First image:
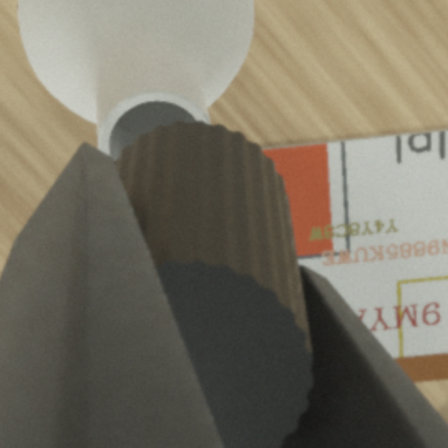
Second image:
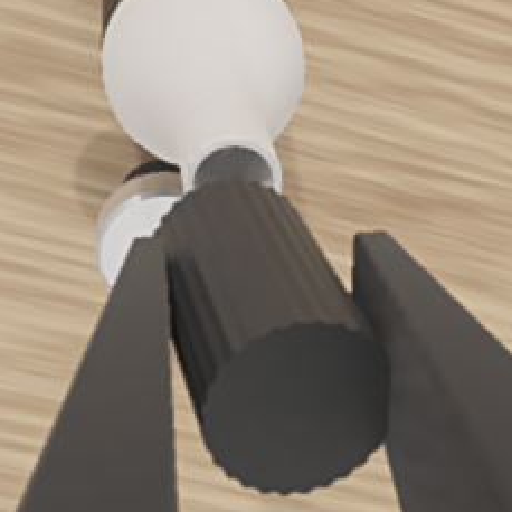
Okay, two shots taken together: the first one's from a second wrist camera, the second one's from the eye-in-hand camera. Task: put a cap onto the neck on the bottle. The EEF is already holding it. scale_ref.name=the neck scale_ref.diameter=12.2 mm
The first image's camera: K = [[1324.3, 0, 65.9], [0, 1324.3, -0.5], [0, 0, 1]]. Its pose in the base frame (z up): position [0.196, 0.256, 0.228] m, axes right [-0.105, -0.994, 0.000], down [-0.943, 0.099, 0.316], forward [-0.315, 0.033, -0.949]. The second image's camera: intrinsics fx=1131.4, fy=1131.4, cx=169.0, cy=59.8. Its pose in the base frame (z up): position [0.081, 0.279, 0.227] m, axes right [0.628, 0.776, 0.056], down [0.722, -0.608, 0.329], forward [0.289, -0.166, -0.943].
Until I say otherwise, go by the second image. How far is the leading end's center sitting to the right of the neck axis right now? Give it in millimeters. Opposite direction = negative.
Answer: -2
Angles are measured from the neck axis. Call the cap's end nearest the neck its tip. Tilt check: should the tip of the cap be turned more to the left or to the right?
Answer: right
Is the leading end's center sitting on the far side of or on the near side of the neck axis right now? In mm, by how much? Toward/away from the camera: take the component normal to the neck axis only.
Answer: Far side, 1 mm
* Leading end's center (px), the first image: (193, 209)
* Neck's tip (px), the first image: (156, 144)
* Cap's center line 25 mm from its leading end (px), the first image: (190, 344)
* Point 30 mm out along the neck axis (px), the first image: (179, 296)
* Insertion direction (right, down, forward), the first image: [0.00, -0.32, 0.95]
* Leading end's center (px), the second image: (227, 251)
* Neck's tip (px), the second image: (233, 183)
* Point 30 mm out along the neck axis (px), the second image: (266, 315)
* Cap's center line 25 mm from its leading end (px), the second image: (289, 384)
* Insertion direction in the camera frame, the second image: [-0.06, -0.33, 0.94]
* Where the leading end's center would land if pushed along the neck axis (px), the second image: (215, 193)
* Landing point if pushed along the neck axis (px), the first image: (180, 144)
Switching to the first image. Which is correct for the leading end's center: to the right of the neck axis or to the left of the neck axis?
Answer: Right
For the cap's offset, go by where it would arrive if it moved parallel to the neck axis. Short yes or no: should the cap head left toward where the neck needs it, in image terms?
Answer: Yes
